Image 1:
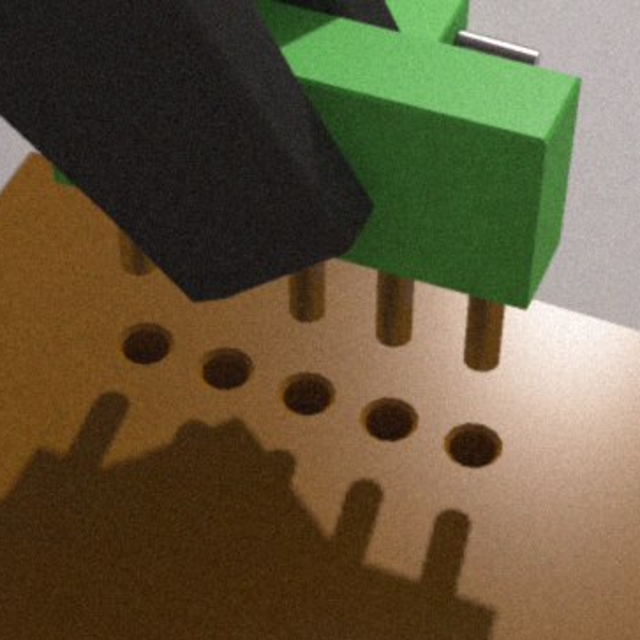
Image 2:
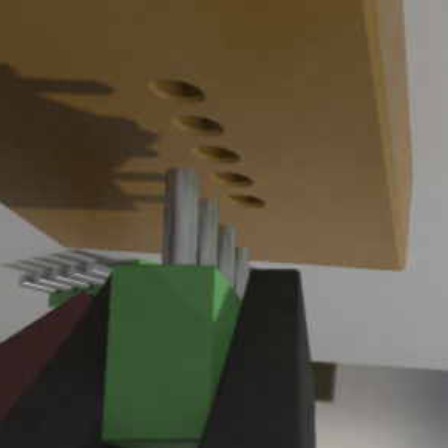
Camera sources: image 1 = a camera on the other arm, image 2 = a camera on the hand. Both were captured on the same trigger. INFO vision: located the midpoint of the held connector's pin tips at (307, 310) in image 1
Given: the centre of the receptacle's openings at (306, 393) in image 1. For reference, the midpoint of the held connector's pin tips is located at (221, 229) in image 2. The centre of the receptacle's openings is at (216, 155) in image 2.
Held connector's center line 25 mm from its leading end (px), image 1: (303, 54)
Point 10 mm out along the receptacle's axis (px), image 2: (207, 239)
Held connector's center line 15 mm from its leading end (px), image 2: (216, 360)
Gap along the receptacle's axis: 8.8 mm
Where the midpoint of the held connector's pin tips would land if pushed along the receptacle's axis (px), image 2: (229, 154)
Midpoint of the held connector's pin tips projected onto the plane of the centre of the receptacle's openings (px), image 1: (308, 380)

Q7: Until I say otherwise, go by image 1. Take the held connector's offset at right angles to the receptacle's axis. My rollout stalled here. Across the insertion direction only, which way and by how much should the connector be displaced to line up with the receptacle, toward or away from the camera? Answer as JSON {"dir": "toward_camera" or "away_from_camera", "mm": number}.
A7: {"dir": "toward_camera", "mm": 1.7}

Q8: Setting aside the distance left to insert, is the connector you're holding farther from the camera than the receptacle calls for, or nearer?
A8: Farther

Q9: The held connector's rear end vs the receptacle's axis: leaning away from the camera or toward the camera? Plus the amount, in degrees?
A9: Away, 4 degrees

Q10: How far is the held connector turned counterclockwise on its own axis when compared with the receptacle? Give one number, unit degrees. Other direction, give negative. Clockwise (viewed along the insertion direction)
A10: 0

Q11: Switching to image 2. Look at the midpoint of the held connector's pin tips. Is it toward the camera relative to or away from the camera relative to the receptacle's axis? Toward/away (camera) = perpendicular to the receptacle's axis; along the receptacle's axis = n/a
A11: Toward

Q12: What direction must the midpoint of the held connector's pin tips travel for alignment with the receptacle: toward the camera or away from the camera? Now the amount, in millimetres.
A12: Away, 0.9 mm
